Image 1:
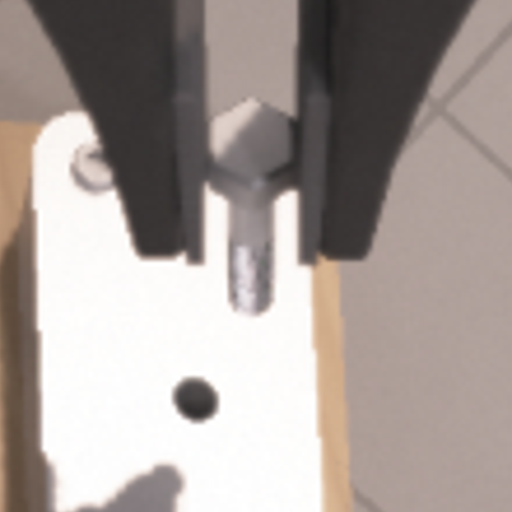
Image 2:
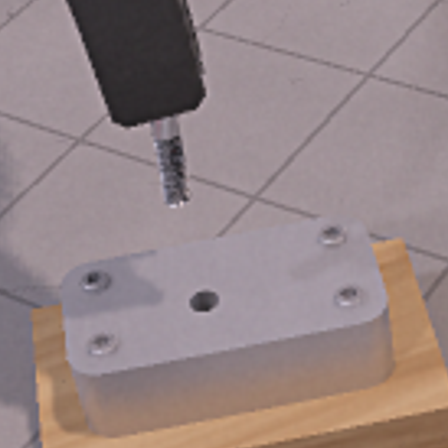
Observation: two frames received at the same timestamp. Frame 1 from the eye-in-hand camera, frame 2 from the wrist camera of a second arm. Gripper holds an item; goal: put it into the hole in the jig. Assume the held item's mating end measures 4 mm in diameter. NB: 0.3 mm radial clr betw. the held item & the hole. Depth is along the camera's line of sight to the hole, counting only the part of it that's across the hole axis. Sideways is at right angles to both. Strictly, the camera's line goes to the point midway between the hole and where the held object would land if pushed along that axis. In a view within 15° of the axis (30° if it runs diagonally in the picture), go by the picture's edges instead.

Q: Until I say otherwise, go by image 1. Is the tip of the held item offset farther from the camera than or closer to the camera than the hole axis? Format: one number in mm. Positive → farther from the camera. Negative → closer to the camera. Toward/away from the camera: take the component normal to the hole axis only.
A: -0.5
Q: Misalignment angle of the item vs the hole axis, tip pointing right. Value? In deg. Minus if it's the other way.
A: +12.3
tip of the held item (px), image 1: (251, 296)
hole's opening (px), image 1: (195, 399)
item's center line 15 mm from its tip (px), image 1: (251, 190)
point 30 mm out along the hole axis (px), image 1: (273, 226)
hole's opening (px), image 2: (204, 301)
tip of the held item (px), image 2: (177, 200)
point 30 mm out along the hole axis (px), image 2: (171, 146)
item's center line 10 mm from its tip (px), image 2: (167, 137)
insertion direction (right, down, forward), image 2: [0.06, 0.80, 0.60]
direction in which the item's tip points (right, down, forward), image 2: [0.08, 0.91, 0.41]
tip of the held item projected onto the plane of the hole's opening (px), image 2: (199, 303)
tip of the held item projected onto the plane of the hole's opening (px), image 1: (200, 407)
